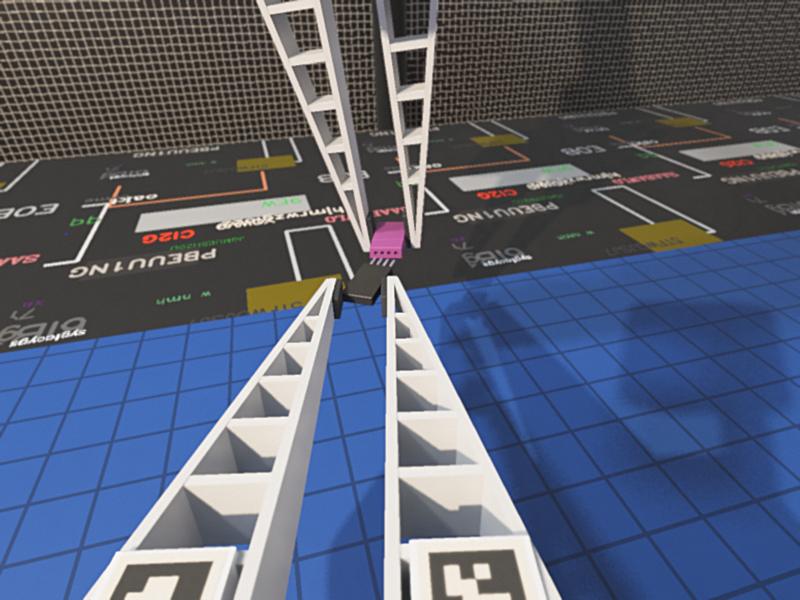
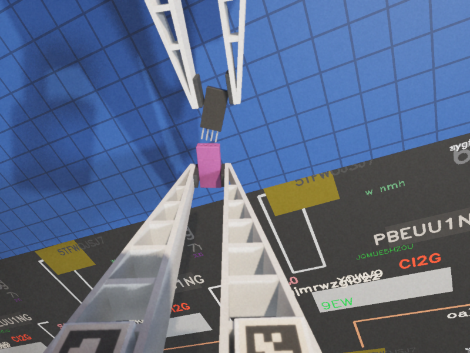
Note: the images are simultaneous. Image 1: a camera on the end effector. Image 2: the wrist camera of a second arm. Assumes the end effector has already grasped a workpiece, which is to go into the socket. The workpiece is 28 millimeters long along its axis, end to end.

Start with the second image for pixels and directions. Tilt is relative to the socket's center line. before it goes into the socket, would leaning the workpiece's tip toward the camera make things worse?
yes

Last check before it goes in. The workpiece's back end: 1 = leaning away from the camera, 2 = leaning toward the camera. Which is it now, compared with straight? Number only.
1

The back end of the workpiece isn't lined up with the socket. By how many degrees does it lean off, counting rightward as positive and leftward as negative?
+13.8°

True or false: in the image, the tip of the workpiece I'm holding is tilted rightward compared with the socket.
False

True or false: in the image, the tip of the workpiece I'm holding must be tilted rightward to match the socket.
True

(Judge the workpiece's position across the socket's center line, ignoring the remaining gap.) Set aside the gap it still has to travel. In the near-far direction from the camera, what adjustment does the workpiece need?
Move it nearer the camera.

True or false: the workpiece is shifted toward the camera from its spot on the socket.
False
